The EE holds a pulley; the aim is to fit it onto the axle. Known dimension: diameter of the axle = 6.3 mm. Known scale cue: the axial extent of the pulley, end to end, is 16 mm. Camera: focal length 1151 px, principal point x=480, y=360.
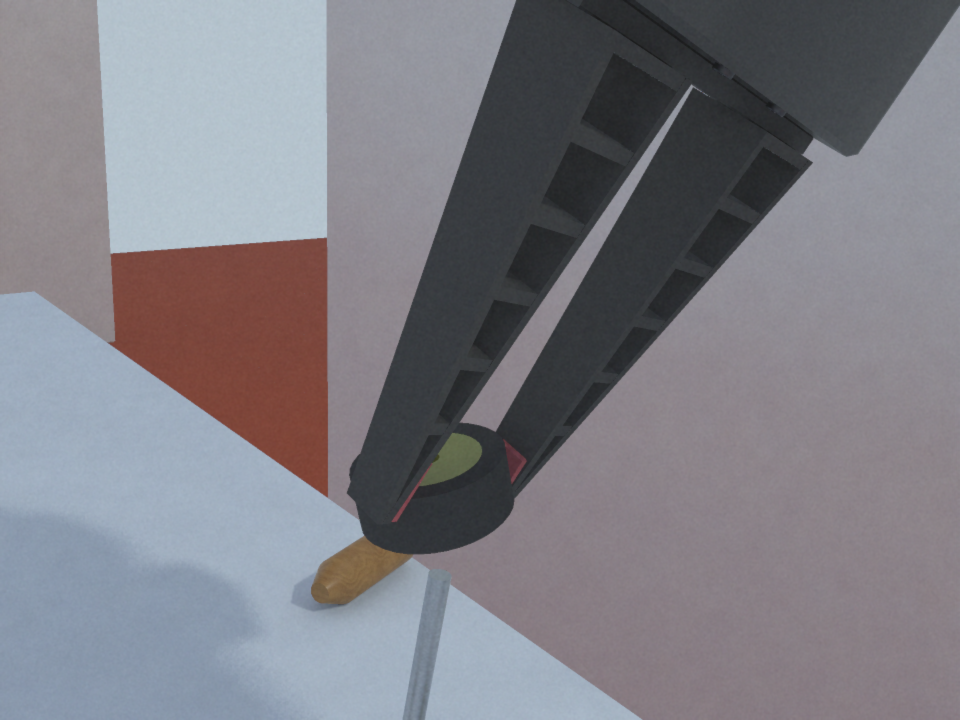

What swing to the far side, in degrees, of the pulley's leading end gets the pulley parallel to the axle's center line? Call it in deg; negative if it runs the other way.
-5
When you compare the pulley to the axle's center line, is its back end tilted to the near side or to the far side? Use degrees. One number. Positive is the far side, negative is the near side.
-5
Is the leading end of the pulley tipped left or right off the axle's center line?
right
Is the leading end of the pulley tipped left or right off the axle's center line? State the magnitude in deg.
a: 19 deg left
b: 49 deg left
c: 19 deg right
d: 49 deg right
c
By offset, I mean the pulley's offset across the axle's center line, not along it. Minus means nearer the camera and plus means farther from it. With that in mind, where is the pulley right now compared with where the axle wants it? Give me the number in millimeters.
+2 mm
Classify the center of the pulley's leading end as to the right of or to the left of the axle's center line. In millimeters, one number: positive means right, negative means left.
-3
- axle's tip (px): x=440, y=574
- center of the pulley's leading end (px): x=438, y=513
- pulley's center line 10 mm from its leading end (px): x=431, y=480
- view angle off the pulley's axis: 61 deg
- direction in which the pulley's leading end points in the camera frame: [0.16, 0.91, 0.38]
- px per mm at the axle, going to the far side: 1.8
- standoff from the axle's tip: 17 mm
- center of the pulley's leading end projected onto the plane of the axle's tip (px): x=428, y=568
